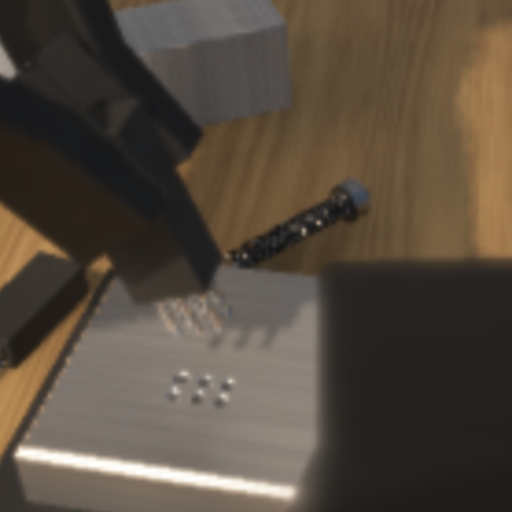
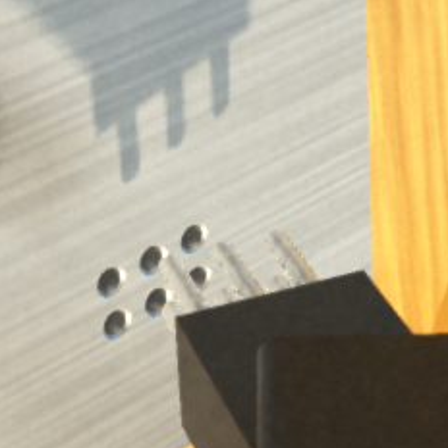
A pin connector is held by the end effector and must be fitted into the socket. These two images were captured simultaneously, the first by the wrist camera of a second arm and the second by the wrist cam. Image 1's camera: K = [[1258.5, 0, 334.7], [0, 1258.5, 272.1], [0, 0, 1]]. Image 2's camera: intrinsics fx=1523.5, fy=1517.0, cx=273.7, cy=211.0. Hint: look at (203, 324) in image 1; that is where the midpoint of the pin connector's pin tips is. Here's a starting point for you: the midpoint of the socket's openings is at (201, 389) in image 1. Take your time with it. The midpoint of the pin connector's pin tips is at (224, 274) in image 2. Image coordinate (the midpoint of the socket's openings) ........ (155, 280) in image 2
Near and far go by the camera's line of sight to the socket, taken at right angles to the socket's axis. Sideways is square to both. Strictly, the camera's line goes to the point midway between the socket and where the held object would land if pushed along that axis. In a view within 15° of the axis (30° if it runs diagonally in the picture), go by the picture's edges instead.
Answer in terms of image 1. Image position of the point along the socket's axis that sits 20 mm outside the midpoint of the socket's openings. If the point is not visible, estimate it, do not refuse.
(187, 282)

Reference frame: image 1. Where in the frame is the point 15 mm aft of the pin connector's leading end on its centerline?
(157, 242)

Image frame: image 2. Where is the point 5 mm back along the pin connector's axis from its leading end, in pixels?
(253, 318)

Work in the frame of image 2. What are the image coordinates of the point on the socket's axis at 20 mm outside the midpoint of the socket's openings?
(362, 419)

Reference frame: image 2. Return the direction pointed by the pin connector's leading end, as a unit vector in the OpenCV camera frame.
[-0.37, -0.50, 0.78]

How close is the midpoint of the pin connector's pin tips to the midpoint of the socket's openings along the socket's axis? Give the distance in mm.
8.3 mm

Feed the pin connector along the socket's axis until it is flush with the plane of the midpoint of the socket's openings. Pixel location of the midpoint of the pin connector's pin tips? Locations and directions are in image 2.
(143, 222)

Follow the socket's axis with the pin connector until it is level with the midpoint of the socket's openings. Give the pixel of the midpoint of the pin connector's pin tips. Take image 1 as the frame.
(208, 366)

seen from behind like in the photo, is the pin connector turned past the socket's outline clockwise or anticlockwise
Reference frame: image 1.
clockwise

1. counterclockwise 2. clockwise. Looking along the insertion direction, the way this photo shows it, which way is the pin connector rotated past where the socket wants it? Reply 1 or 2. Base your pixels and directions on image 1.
2

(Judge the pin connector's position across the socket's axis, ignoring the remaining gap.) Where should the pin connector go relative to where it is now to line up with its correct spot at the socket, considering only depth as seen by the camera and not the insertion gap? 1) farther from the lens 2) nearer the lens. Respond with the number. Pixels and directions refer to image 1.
2

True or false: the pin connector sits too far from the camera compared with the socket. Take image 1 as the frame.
True

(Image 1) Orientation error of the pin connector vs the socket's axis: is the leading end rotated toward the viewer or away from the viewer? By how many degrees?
Toward, 7 deg

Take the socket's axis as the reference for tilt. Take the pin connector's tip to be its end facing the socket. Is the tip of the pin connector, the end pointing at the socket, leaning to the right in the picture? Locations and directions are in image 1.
Yes

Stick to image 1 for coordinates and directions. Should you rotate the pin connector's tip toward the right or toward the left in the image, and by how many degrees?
Toward the left, 18°
